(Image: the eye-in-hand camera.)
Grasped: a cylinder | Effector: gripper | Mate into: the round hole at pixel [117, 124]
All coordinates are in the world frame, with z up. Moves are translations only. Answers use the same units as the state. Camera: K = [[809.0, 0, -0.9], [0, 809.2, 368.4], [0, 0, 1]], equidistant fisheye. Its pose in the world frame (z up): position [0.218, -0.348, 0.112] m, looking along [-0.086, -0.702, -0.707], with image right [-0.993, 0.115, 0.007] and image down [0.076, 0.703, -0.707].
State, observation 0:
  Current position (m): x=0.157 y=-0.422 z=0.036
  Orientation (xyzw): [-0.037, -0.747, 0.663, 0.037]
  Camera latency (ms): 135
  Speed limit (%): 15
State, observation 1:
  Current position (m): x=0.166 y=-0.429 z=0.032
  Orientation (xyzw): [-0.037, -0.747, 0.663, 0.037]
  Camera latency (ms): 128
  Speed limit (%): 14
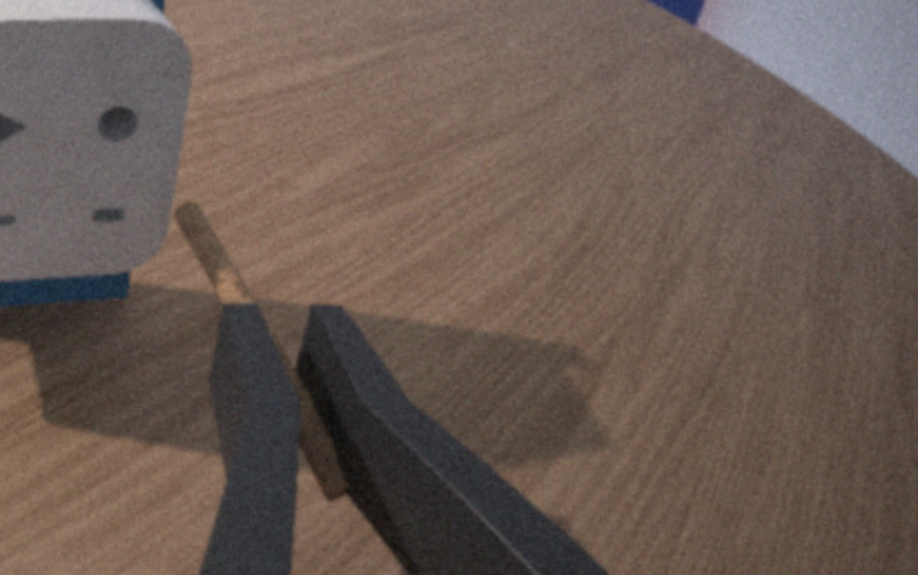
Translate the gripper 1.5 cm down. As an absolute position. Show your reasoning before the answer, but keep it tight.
Now at x=0.166 y=-0.429 z=0.032
Move by x=0.000 y=0.000 z=-0.015
x: 0.166 + 0.000 = 0.166
y: -0.429 + 0.000 = -0.429
z: 0.032 - 0.015 = 0.017
Answer: x=0.166 y=-0.429 z=0.017
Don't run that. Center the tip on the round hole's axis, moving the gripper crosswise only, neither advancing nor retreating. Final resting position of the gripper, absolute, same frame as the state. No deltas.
x=0.178 y=-0.429 z=0.047
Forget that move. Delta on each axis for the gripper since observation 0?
x=0.009 y=-0.007 z=-0.004
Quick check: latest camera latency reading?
128 ms
